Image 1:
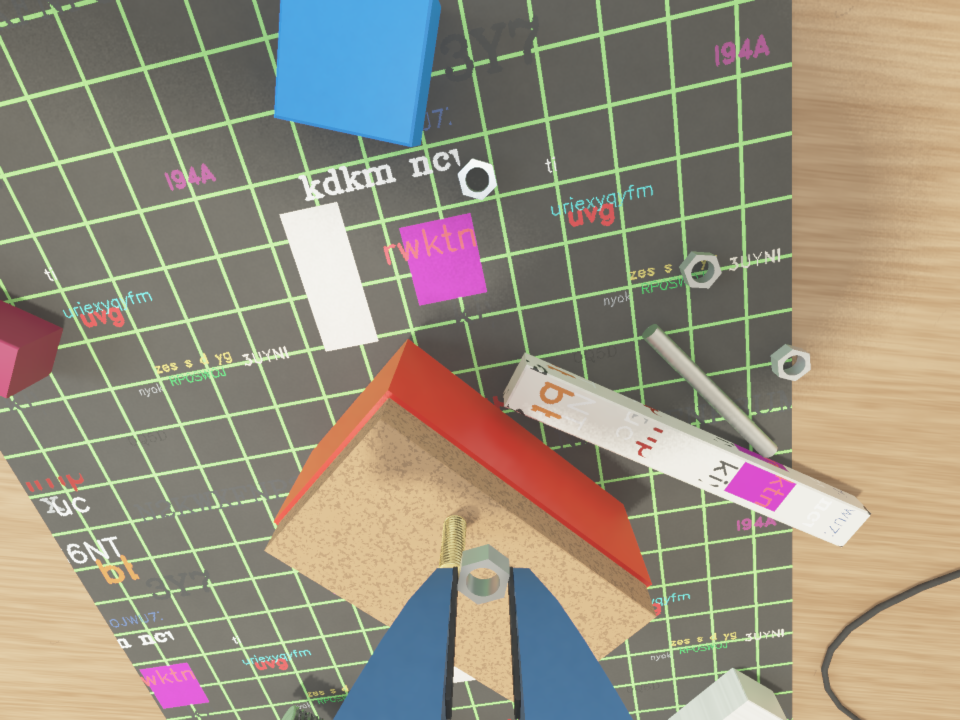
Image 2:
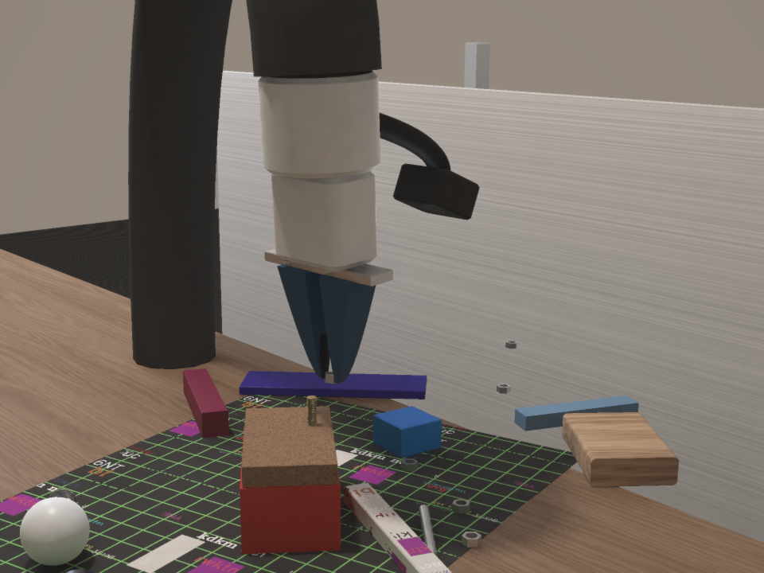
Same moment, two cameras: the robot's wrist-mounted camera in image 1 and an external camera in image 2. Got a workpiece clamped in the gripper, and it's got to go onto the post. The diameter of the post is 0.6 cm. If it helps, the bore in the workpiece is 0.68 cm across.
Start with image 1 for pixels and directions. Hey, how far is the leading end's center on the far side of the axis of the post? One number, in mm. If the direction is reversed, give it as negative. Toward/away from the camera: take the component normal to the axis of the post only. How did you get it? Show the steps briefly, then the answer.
Image 1: leading end at (483, 565), post at (450, 573)
Image 2: leading end at (333, 381), post at (311, 397)
Let g be the gap along the axis, d the offset away from image 1's camera, and s the offset to the right in image 1
s ≈ 7.0 mm
In image 1 it looks -2.0 mm out along the axis: 0.68 g + 0.73 d - 0.03 s = -2.0
In image 2 it looks 8.8 mm out along the axis: 0.95 g - 0.2 d - 0.25 s = 8.8
Solving: g = 8.9 mm, d = -10.7 mm
Answer: -10.7
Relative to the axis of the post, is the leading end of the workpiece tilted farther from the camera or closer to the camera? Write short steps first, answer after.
If it were straight, the workpiece would be seen about 42° from end-on
It's seen about 38° from end-on
Its back end leans 42 - 38 = 4° closer to the camera, so its leading end points farther from the camera
Answer: Farther
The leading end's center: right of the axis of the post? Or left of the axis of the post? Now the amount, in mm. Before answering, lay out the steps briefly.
Leading end at (483, 565), post at (450, 573)
Gap along the axis ≈ 8.9 mm
Pushed straight on, it lands at (483, 536)
Its miss has a component of 31.1 px right
Scale that way ≈ 4.47 px/mm
Offset = 31.1 / 4.47 = 7.0 mm
Answer: Right, 7.0 mm
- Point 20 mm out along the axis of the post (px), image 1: (444, 648)
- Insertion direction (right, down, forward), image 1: [0.01, -0.38, 0.92]
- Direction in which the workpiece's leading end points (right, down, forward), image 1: [0.02, -0.31, 0.95]
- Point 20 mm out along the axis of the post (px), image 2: (311, 364)
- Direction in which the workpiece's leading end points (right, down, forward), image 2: [-0.05, 0.98, 0.17]
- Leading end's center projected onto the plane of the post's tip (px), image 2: (333, 395)
